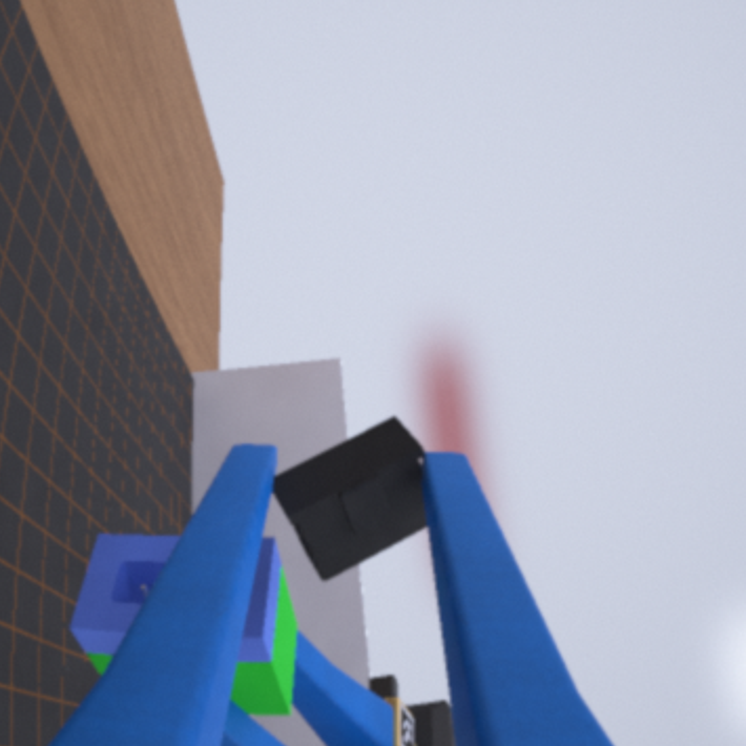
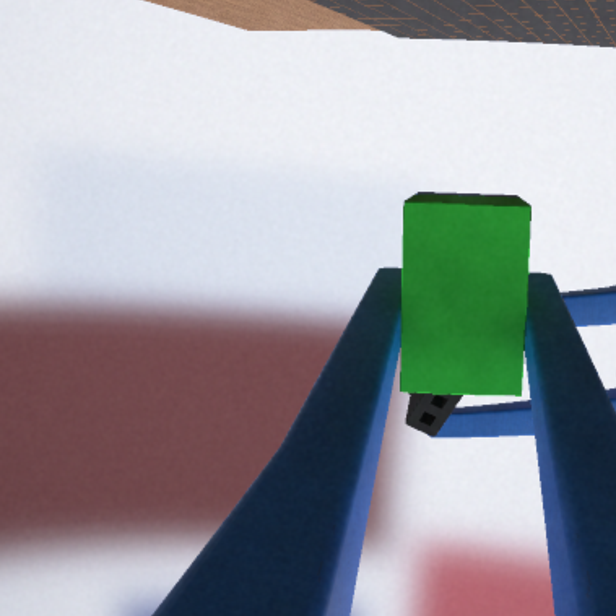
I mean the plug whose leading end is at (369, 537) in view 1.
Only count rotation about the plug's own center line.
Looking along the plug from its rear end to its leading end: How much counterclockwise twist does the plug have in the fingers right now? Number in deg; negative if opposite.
+27
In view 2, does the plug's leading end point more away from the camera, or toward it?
Toward
